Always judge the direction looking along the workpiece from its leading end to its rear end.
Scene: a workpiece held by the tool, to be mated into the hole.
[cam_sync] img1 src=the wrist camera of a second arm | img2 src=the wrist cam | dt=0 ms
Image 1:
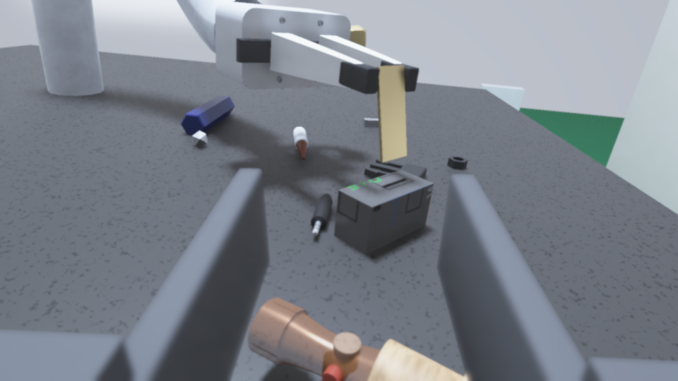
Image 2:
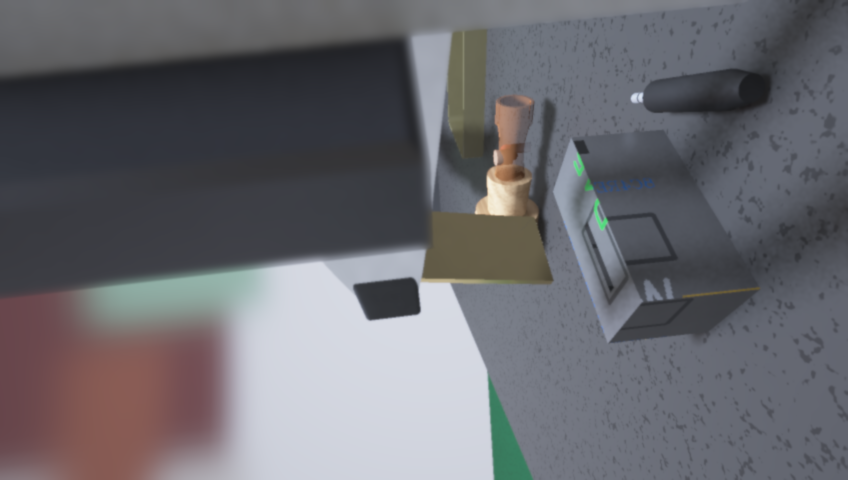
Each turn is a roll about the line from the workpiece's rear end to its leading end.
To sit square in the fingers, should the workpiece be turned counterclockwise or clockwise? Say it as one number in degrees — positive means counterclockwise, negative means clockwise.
6
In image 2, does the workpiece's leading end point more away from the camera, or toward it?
Away
